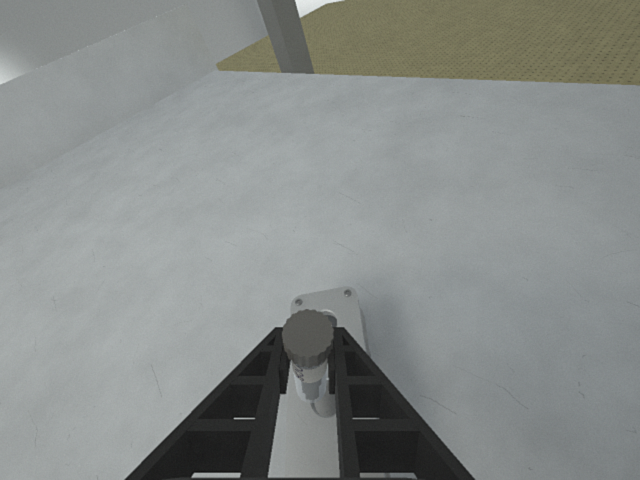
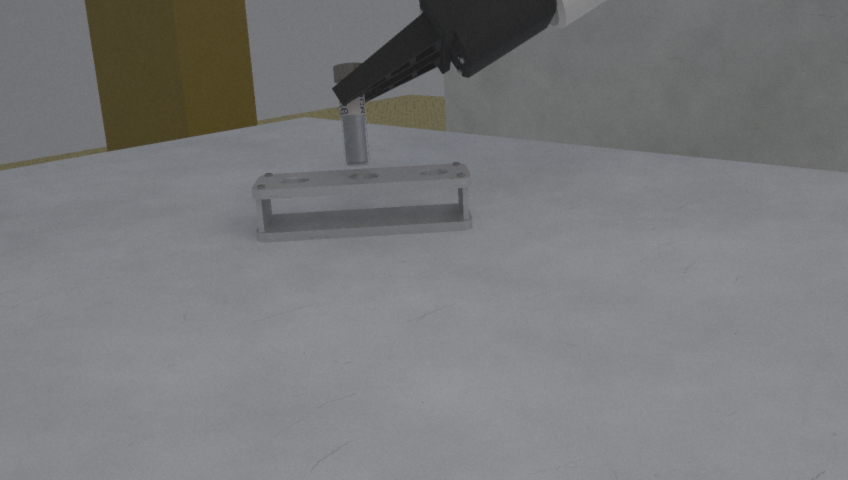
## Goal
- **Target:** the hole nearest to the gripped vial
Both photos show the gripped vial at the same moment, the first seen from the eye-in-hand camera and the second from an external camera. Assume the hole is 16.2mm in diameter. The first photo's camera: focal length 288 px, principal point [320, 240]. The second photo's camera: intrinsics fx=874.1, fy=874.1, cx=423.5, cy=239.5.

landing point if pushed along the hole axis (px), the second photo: [358, 178]
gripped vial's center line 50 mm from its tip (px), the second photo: [349, 75]
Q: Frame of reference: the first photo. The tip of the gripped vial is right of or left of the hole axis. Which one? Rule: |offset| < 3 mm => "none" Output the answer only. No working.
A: left
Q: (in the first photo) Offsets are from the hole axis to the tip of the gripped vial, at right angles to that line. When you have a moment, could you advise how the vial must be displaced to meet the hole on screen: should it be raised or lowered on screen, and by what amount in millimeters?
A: Lowered, 3 mm
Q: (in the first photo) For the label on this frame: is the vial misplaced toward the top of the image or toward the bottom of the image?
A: Top
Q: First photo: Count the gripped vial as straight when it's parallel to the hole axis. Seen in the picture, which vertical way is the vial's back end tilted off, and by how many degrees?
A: Up, 2°
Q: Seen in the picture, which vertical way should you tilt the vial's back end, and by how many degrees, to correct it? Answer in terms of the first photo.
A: Down, 2°
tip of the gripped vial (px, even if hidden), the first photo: [311, 387]
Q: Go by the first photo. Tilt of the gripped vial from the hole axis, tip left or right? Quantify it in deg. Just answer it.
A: left, 16°
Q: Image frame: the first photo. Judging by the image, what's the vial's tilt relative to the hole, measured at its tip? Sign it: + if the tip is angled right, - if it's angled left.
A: -16°
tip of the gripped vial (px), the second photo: [357, 164]
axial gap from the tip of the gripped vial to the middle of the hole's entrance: 8 mm
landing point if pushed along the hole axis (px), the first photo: [315, 391]
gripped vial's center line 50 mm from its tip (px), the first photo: [308, 338]
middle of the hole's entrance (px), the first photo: [327, 397]
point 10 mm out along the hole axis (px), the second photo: [362, 158]
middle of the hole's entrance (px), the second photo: [363, 176]
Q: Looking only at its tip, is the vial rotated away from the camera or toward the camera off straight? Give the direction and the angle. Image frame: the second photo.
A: Toward the camera, 16°
